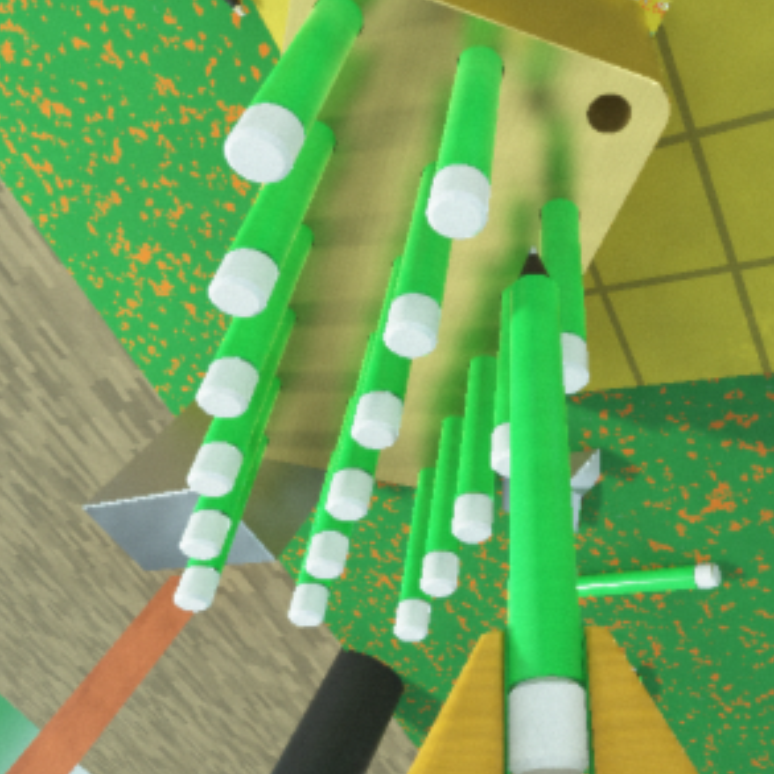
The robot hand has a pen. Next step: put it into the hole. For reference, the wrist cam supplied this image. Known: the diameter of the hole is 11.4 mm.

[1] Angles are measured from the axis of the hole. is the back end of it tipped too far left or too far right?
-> right
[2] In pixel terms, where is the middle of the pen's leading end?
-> [533, 248]
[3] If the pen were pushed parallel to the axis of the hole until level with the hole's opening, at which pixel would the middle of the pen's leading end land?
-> [534, 175]
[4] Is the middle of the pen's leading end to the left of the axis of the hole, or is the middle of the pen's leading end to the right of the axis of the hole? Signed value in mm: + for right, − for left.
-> -20.2
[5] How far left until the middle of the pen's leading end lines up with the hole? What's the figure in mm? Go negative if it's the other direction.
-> -20.2
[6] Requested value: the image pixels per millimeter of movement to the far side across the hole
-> 3.6
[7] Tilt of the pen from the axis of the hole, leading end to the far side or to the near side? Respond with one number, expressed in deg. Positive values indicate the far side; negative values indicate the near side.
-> -3
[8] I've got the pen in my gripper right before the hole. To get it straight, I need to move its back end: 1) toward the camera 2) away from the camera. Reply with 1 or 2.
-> 1
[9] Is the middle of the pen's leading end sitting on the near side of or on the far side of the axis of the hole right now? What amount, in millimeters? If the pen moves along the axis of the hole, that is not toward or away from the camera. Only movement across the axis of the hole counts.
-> 17.0 mm to the far side
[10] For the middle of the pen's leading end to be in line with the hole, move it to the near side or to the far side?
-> Near side
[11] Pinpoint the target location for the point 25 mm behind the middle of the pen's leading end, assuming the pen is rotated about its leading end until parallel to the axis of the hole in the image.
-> [531, 324]
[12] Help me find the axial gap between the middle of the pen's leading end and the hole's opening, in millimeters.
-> 30.7
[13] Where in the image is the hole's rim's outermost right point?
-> [631, 112]
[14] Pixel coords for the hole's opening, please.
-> [609, 114]
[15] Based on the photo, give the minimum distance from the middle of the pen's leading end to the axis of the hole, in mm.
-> 26.4
